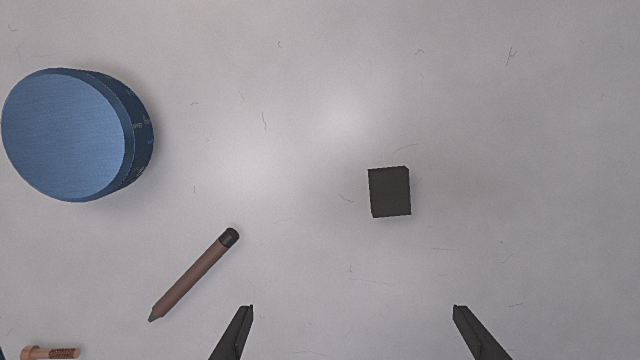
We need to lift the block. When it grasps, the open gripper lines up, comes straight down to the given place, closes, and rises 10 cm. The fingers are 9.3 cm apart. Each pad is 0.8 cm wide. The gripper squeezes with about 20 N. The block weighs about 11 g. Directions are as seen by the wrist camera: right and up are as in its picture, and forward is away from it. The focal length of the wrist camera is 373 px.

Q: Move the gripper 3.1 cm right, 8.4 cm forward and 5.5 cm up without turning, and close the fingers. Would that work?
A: Yes
